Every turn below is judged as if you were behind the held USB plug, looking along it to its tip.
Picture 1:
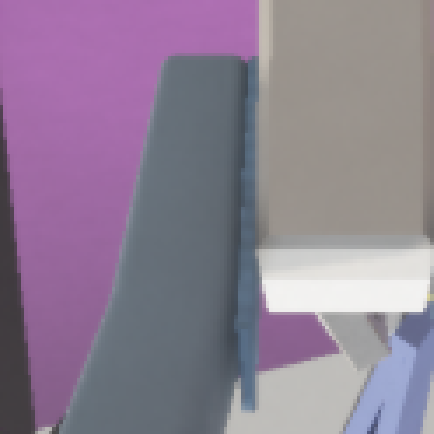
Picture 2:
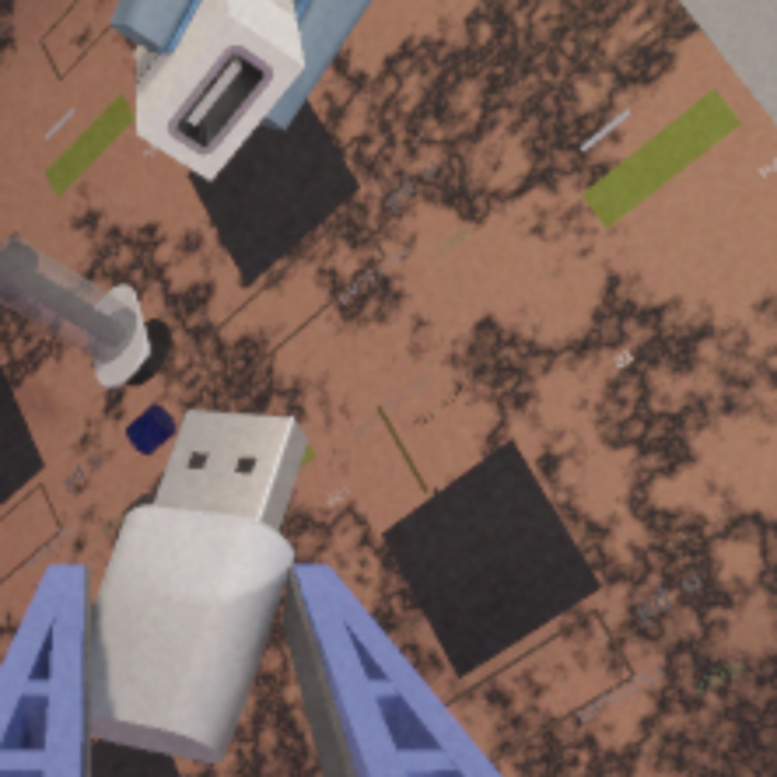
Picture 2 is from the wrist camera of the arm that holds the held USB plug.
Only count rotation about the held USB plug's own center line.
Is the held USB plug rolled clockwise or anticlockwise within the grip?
anticlockwise
